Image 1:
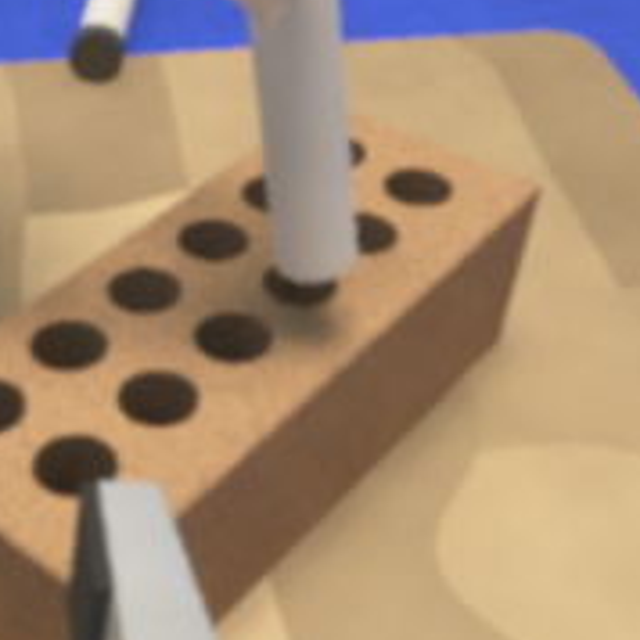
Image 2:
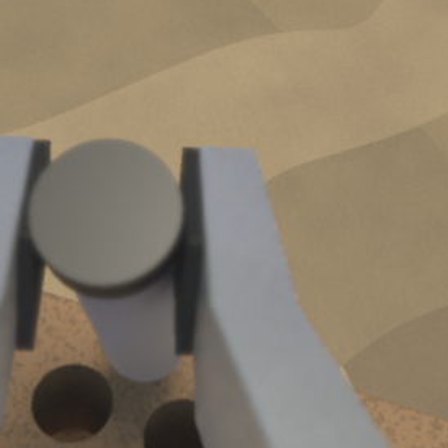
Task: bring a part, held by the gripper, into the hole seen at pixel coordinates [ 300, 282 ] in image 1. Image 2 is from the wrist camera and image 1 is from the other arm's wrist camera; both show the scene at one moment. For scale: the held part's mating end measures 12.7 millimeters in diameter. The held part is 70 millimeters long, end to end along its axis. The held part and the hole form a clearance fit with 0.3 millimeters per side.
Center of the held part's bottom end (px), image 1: (316, 265)
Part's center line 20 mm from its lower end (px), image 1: (305, 146)
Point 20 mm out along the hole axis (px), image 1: (312, 185)
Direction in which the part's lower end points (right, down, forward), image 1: [0.18, 0.83, 0.53]
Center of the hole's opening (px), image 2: (72, 402)
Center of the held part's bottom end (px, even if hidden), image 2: (146, 341)
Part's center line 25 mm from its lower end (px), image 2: (135, 307)
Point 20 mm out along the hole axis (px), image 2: (72, 352)
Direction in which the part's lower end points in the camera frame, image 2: [-0.03, 0.41, 0.91]
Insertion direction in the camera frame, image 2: [-0.13, 0.60, 0.79]
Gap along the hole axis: 13.2 mm
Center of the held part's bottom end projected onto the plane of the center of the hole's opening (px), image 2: (141, 374)
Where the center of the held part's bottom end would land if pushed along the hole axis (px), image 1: (308, 328)
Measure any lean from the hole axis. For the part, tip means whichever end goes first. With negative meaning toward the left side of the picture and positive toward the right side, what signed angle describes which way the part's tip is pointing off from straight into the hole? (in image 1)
+11°
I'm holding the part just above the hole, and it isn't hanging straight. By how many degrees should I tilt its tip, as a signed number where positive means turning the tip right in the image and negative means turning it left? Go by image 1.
-11°
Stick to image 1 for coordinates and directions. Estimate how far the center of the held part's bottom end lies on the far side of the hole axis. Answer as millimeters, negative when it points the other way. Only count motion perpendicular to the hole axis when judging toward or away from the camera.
-12.0
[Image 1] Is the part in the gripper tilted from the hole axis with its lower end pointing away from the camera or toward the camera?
Toward
